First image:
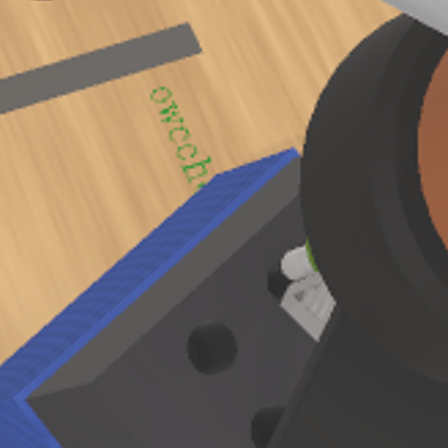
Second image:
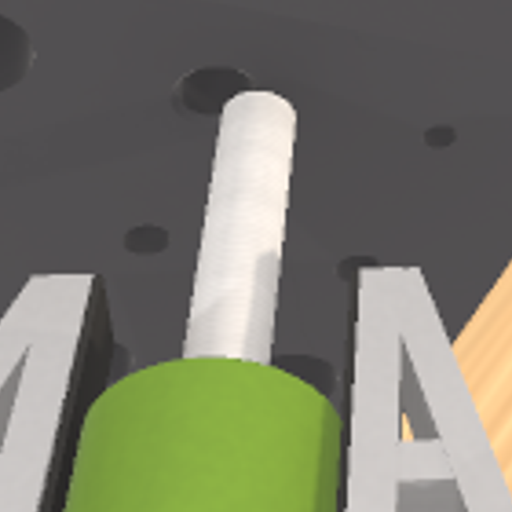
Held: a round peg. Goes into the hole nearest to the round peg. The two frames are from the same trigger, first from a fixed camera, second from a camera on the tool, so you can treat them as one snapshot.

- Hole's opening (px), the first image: (283, 282)
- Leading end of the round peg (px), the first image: (296, 265)
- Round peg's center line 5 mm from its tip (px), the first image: (305, 262)
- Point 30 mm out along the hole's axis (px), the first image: (367, 259)
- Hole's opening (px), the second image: (216, 97)
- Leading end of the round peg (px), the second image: (259, 118)
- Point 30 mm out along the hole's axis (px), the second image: (219, 461)
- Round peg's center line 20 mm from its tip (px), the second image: (231, 326)
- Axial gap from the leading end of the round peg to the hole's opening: 2.5 mm
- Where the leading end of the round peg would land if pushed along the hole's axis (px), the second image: (258, 93)
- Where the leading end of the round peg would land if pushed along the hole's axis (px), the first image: (289, 267)
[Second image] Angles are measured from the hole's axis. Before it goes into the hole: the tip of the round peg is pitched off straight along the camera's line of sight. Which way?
Away from the lens
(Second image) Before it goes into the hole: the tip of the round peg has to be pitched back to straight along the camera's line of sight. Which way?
Toward the lens
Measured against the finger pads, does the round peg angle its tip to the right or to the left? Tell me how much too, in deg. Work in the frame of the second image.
0 degrees
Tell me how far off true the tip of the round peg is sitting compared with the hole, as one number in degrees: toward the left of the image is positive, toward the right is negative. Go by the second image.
-6°
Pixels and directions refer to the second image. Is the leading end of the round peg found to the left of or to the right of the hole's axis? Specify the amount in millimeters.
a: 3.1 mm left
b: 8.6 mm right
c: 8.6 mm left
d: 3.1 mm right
d
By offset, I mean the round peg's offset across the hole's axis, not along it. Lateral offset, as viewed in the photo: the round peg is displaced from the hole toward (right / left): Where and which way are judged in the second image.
Right
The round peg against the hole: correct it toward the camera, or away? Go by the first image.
toward the camera
